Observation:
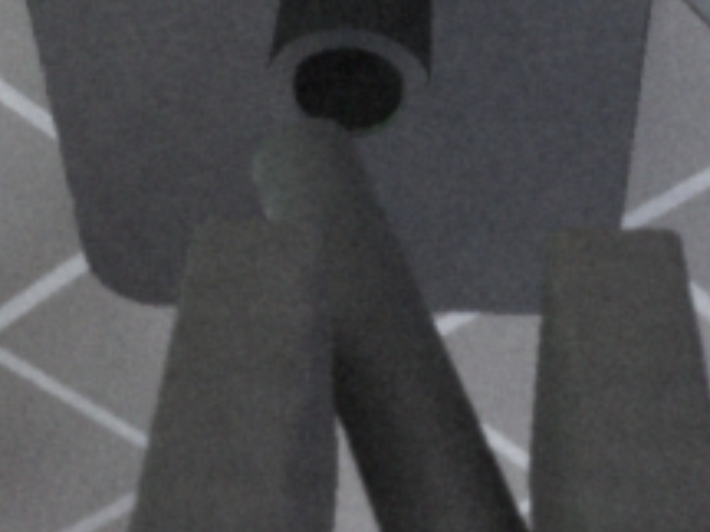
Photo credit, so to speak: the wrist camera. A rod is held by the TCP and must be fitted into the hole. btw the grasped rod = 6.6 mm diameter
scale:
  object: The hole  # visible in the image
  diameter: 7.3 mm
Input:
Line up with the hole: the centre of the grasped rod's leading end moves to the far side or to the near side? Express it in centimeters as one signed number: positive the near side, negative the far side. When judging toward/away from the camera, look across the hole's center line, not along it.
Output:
+0.06
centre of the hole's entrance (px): (347, 93)
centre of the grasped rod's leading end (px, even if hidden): (301, 154)
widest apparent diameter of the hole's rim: 110 px
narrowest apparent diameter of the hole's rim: 82 px
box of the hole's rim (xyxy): [292, 50, 402, 133]
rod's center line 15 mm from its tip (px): (376, 341)
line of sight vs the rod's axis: 46.3 deg
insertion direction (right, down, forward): [0.04, -0.60, 0.80]
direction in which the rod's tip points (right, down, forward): [-0.32, -0.58, 0.75]
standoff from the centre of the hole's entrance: 0.55 cm
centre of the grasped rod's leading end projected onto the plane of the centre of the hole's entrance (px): (309, 95)
